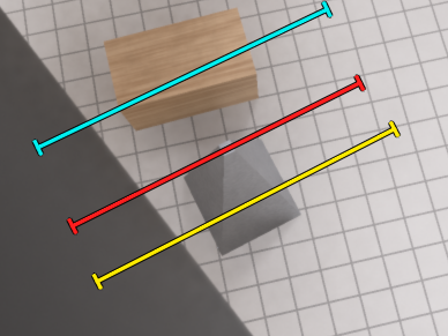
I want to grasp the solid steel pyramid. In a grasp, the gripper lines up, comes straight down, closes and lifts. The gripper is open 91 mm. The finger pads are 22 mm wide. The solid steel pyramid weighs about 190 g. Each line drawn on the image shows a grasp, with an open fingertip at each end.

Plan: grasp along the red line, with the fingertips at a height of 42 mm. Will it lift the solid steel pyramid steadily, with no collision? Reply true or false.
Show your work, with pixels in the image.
Open fingertips: (72, 226) and (359, 82)
Way in: clear.
The fingers overlap it by 25 mm from their tips.
Width at the pads: 12 mm
Once gripped, the pads press on it about 10° from head-on.
Weight: about 190 g
Center of mass: (238, 186), 1 mm horizontally from the middle of where it's gripped
The pads can hold that.
Answer: true
